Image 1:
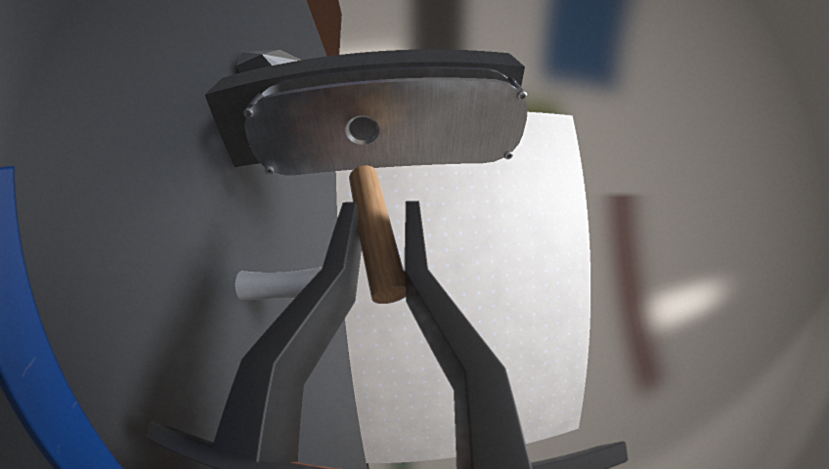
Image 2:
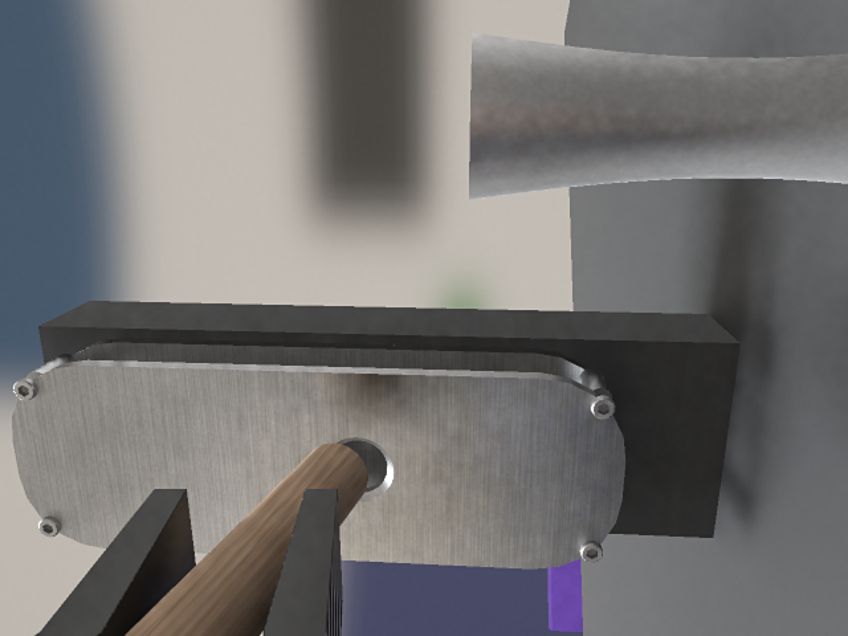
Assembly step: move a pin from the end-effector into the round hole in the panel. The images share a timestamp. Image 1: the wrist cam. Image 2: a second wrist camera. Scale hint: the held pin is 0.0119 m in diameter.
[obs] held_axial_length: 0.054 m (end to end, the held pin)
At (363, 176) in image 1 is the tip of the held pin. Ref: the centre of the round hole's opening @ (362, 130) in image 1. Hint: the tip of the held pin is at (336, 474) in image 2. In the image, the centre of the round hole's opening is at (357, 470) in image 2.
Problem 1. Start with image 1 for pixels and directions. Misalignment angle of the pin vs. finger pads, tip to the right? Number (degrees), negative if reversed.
-14
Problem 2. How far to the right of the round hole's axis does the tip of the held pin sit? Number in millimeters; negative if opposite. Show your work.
Tip at (363, 176), round hole at (362, 130)
Gap along the axis ≈ 20.1 mm
Pushed straight in, it lands at (365, 149)
Its miss has a component of 4.5 px to the right
Scale that way ≈ 2.21 px/mm
Offset = 4.5 / 2.21 = 2.0 mm
Answer: +2.0
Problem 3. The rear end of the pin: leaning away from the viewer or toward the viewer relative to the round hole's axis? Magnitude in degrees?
Away, 2 degrees
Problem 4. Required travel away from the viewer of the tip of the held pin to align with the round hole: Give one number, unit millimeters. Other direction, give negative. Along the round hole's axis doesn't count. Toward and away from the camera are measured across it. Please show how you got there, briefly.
Image 1: tip at (363, 176), round hole at (362, 130)
Image 2: tip at (336, 474), round hole at (357, 470)
Let g be the gap along the axis, d the offset away from image 1's camera, and s the offset to the right in image 1
s ≈ 2.0 mm
In image 1 it looks 18.9 mm out along the axis: 0.51 g + 0.86 d - 0.01 s = 18.9
In image 2 it looks 1.9 mm out along the axis: 0.51 g - 0.85 d + 0.11 s = 1.9
Solving: g = 20.1 mm, d = 10.1 mm
Answer: -10.1
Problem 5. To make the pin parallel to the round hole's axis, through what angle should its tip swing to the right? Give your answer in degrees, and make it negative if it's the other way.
+11
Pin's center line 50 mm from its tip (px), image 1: (388, 284)
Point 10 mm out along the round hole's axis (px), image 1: (361, 142)
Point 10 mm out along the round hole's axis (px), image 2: (349, 495)
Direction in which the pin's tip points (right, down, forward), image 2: [0.25, -0.21, 0.95]
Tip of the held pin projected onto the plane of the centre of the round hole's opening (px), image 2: (355, 425)
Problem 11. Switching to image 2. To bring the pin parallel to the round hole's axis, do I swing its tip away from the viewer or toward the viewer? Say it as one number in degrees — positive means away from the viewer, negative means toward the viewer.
0
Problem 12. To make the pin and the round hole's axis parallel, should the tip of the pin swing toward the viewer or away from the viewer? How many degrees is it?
0 degrees
